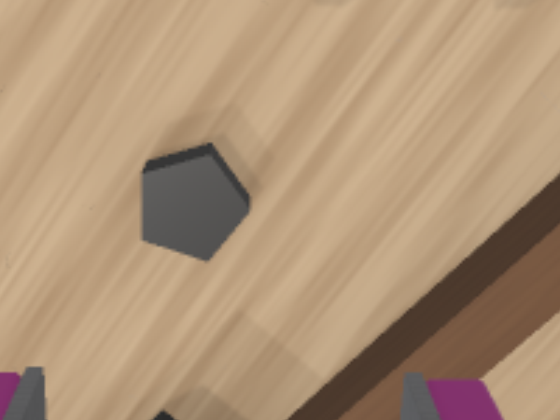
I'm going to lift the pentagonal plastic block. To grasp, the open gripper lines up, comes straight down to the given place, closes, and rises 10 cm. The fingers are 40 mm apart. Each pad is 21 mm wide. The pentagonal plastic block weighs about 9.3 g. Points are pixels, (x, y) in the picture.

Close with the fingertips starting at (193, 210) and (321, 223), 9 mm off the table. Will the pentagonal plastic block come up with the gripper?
No
